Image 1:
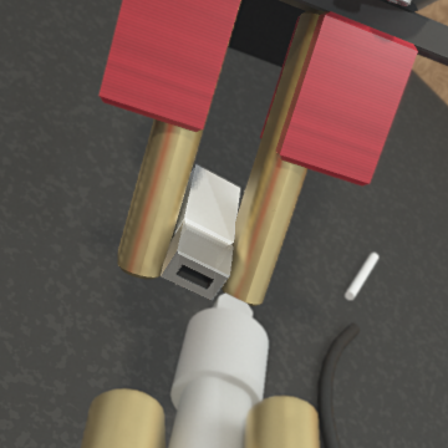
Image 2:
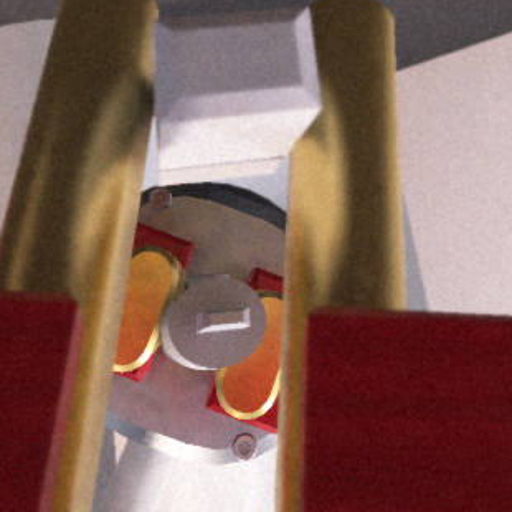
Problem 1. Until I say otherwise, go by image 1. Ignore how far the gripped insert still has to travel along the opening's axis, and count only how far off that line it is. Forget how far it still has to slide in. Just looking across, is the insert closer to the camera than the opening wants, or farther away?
closer
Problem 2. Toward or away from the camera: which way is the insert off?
Toward the camera
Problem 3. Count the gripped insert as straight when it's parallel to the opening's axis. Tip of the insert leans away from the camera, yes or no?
Yes
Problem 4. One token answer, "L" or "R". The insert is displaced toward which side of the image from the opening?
R
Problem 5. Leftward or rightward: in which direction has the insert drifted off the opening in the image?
Rightward
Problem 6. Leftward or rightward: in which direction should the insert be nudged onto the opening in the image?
Leftward
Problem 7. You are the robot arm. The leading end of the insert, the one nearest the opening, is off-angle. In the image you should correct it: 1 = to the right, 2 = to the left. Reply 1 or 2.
2
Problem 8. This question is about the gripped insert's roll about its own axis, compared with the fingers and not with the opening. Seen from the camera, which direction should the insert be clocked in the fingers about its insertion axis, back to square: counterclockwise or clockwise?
counterclockwise
